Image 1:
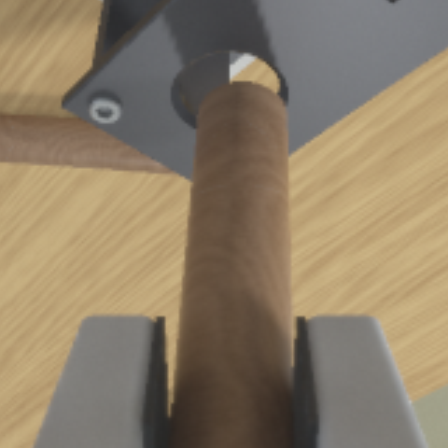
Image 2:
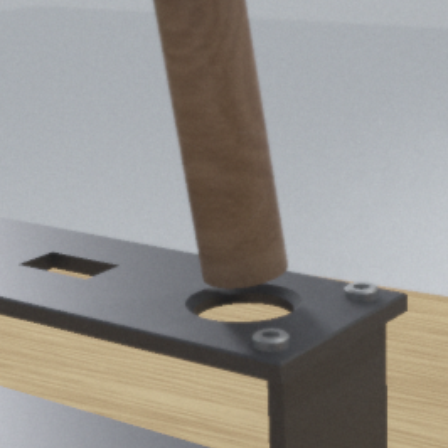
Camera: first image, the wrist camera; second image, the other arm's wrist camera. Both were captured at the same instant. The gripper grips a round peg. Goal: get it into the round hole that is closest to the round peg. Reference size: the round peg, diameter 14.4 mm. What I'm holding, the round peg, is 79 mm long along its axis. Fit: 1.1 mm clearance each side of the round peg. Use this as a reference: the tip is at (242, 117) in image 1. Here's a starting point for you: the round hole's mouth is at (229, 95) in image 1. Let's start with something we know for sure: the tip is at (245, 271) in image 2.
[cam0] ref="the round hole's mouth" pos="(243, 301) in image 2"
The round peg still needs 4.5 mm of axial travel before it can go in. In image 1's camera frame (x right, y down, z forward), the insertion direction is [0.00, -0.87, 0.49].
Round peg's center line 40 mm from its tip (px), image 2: (205, 35)
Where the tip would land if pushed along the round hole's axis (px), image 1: (242, 99)
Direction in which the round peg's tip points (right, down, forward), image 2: [0.17, 0.94, 0.29]
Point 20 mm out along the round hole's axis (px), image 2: (239, 184)
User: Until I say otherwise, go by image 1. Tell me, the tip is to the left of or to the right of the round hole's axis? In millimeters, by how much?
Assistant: Right, 2.1 mm
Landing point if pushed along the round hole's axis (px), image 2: (246, 297)
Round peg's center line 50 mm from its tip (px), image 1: (234, 363)
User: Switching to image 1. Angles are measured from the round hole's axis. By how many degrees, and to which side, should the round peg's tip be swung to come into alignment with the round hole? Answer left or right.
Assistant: 2 degrees, left
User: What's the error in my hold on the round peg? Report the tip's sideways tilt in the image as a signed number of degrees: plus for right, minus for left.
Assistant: 2°
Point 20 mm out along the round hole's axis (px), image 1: (229, 185)
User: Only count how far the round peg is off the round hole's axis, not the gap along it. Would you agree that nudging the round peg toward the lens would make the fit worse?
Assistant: No
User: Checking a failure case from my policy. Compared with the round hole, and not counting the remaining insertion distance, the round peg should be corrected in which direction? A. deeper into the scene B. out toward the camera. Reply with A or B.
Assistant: B
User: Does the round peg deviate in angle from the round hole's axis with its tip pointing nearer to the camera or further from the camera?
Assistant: Further
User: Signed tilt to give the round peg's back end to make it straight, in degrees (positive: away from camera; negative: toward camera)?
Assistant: +7°
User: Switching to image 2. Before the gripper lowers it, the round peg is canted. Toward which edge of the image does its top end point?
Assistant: Left
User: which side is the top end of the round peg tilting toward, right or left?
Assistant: left
